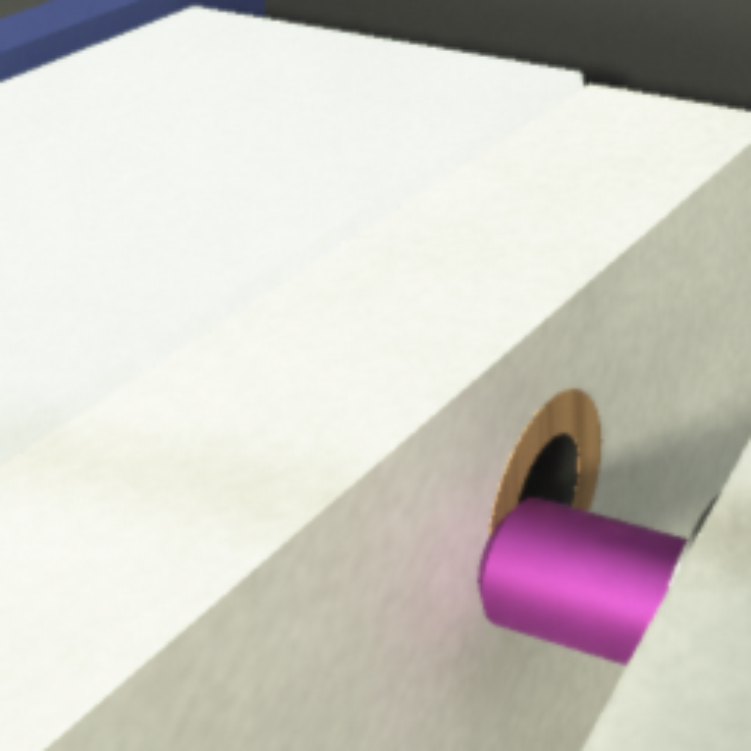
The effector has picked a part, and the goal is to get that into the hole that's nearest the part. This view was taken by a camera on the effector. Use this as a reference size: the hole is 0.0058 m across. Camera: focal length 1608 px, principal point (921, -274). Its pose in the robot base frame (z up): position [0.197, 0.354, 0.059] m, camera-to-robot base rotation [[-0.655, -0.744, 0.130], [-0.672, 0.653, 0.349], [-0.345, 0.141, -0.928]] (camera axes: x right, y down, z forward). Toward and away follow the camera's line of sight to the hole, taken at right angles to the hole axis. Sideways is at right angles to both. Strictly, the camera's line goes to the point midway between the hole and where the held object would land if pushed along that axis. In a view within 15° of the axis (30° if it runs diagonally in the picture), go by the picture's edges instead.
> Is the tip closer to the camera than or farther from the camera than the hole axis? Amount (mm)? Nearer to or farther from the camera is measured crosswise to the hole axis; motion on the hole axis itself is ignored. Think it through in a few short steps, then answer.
Tip at (502, 555), hole at (547, 495)
Gap along the axis ≈ 0.1 mm
Pushed straight in, it lands at (499, 555)
Its miss has a component of 26.7 px closer to the camera
Scale that way ≈ 9.68 px/mm
Offset = 26.7 / 9.68 = 2.8 mm
Answer: 2.8 mm closer
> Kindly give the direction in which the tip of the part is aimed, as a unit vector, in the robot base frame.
[0.71, 0.70, 0.00]
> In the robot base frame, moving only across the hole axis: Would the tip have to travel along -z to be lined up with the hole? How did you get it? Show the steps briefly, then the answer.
Move down in the image ≈ -3.0 mm, along [-0.53, 0.55, 0.65]
Move farther from the camera ≈ 2.8 mm, along [-0.45, 0.46, -0.76]
z: -3.0 × 0.65 + 2.8 × -0.76 = -4.1 mm
Answer: Yes
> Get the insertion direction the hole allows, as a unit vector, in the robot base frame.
[0.71, 0.70, 0.00]
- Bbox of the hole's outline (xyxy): [513, 433, 578, 559]
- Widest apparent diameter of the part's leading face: 93 px
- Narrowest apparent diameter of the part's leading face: 38 px
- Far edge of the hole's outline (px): (572, 503)
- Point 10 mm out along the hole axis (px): (728, 545)
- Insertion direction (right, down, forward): [-0.94, -0.07, 0.34]
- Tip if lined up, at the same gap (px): (550, 496)
